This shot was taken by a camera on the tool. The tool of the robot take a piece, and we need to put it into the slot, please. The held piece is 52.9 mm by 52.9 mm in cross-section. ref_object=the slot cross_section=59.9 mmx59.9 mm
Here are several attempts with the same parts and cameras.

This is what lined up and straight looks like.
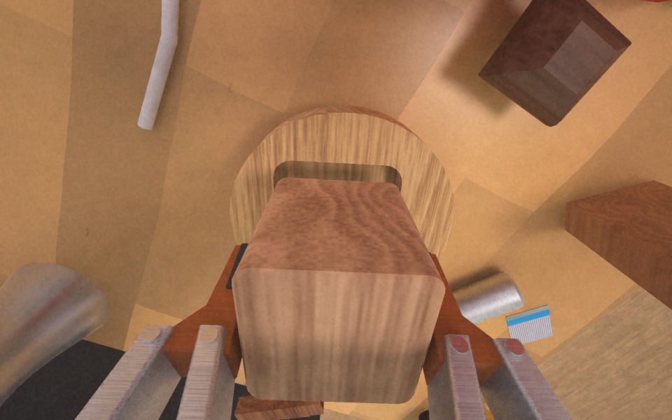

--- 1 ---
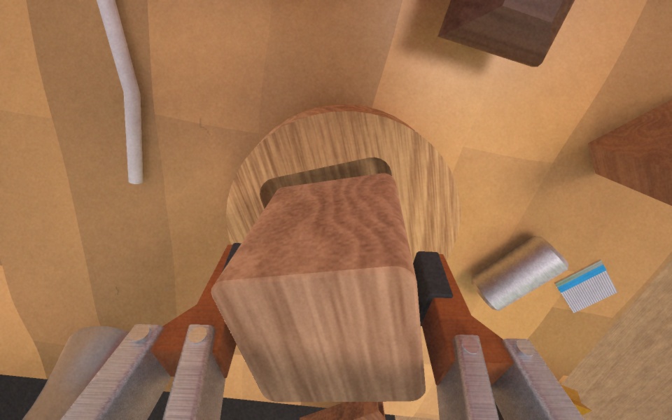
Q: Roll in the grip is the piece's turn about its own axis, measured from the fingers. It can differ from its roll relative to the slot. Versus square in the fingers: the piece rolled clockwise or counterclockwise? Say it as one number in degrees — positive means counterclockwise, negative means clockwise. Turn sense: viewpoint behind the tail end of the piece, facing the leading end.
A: 14

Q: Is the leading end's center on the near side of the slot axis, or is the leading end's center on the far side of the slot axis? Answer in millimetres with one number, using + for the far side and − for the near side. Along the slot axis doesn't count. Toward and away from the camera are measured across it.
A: 0.2
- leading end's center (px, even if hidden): (342, 232)
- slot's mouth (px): (334, 226)
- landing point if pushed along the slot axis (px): (341, 226)
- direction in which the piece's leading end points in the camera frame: [0.10, -0.47, 0.88]
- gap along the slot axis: 5.2 mm
